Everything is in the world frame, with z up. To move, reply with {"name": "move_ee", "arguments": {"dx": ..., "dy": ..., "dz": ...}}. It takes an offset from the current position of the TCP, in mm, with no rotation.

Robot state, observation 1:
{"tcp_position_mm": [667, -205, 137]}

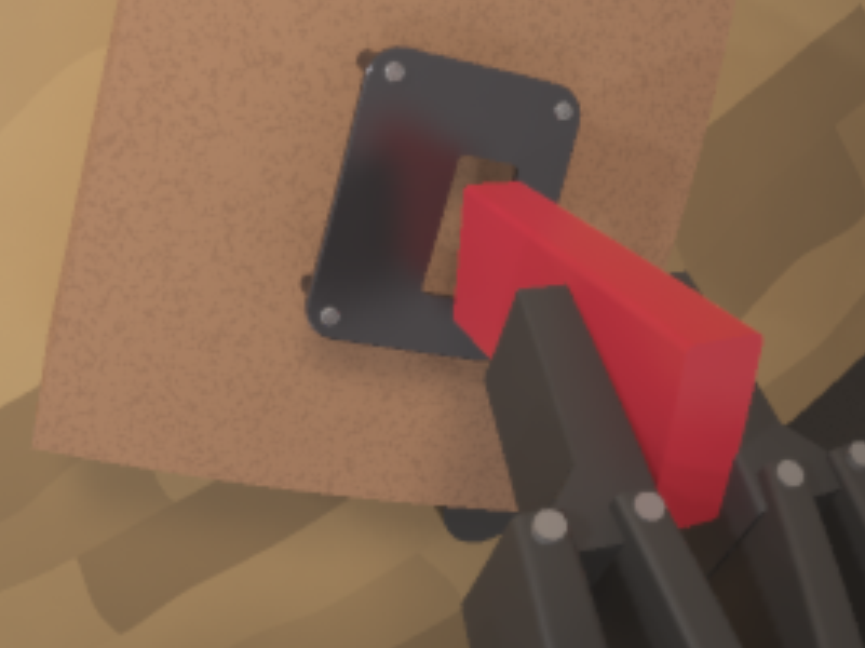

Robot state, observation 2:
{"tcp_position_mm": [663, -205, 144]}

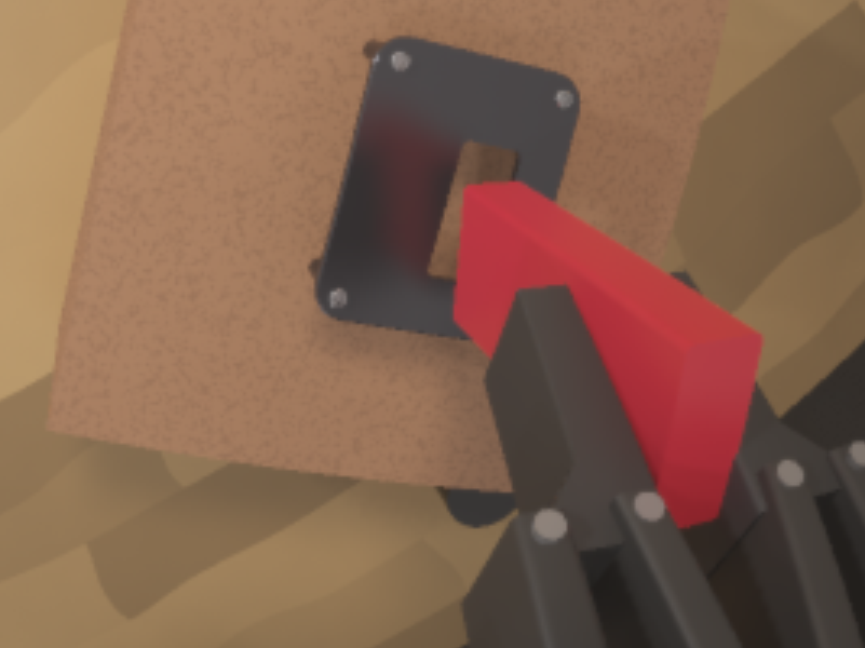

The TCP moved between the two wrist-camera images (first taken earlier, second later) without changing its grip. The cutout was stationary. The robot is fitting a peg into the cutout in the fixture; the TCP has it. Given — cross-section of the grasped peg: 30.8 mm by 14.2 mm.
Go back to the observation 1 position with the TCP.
{"name": "move_ee", "arguments": {"dx": 4, "dy": 0, "dz": -7}}

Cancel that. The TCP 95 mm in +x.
{"name": "move_ee", "arguments": {"dx": 95, "dy": 0, "dz": 0}}
